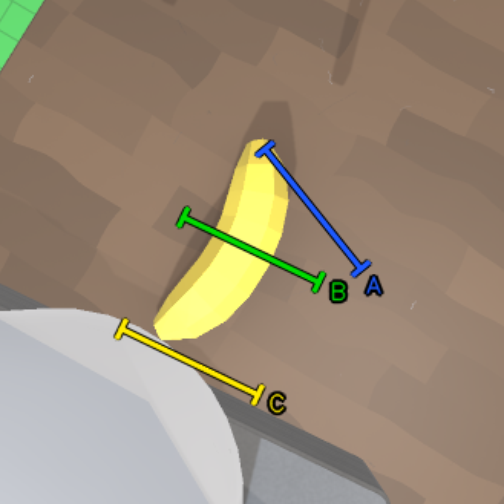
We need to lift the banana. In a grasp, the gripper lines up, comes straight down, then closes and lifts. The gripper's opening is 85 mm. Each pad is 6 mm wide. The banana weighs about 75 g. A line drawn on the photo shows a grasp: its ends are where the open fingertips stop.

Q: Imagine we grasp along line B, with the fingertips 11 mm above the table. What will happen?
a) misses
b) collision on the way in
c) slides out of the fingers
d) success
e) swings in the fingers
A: d
